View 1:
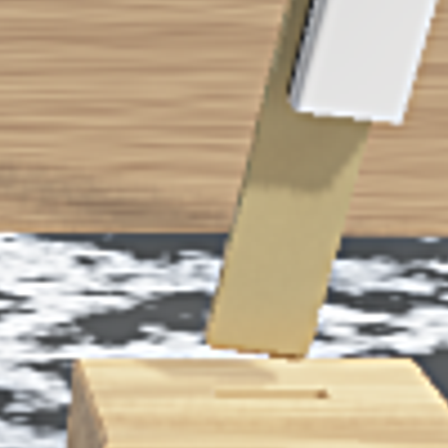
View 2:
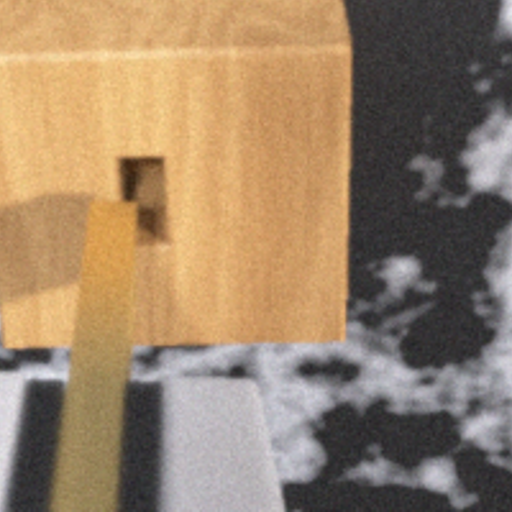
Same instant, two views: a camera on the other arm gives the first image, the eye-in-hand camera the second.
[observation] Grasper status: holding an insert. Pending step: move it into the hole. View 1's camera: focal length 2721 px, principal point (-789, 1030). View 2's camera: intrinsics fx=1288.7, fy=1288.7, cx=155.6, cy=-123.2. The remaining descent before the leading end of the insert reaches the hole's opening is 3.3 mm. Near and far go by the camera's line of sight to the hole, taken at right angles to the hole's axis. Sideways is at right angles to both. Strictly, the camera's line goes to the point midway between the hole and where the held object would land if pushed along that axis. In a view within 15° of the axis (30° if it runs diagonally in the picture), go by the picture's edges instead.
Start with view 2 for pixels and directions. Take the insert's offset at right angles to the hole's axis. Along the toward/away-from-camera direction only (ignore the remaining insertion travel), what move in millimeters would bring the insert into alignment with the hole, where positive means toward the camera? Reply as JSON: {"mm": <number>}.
{"mm": 1.8}
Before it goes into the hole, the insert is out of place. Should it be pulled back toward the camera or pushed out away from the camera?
Pulled back
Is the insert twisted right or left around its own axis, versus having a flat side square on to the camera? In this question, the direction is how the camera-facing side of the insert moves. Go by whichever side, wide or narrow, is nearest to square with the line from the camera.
left
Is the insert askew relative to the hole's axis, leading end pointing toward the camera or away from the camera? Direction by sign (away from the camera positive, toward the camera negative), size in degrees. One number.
+7
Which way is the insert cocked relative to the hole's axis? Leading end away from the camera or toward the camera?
away
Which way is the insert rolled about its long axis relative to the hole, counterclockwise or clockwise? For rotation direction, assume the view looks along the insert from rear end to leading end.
clockwise
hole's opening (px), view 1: (271, 392)
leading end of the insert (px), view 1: (254, 352)
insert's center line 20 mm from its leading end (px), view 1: (310, 134)
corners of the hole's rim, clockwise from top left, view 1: (214, 387), (320, 387), (328, 398), (220, 398)
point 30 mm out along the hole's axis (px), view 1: (315, 59)
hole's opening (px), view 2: (141, 203)
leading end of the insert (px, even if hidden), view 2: (113, 244)
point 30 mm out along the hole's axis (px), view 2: (125, 503)
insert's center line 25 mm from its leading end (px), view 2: (93, 463)
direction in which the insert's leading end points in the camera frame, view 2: [0.02, -0.31, 0.95]
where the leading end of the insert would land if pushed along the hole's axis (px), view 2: (115, 219)
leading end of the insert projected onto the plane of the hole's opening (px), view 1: (249, 386)
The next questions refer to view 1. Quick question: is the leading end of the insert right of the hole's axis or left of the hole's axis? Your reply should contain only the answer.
left
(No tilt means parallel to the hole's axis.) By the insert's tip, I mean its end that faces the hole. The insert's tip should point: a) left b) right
b
